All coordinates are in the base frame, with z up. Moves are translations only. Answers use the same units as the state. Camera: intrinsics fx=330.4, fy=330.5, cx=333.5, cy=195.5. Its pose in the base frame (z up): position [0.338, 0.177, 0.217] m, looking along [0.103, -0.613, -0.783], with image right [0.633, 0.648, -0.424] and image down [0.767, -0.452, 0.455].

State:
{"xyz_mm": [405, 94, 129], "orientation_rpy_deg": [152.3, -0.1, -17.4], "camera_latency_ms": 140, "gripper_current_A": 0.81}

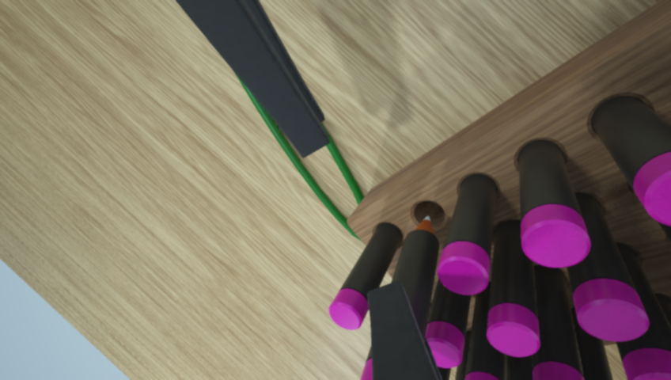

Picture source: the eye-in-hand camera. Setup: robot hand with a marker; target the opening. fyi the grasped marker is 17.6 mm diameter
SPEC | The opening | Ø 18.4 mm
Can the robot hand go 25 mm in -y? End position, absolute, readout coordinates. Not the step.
[405, 69, 129]
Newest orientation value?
[152.3, -0.1, -17.4]
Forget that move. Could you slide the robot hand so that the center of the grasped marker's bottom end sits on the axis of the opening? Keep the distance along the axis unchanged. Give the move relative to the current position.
[0, 0, 0]
